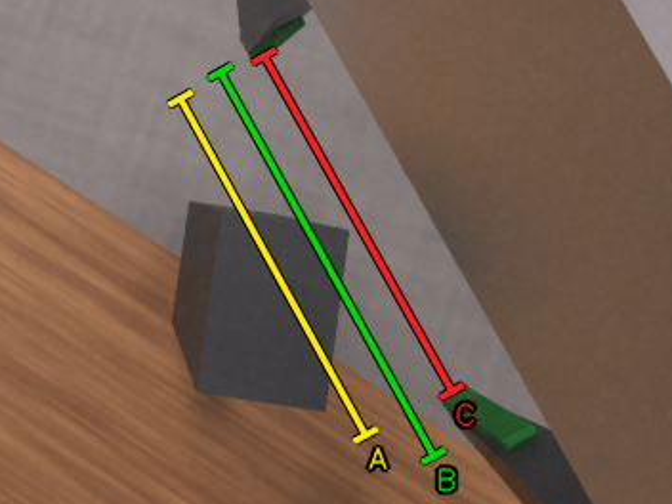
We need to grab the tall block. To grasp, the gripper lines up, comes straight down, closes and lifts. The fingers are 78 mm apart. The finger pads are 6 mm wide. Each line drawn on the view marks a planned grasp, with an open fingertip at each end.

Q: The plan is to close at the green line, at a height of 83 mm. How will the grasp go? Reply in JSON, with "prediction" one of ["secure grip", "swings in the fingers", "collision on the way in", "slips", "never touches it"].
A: {"prediction": "slips"}
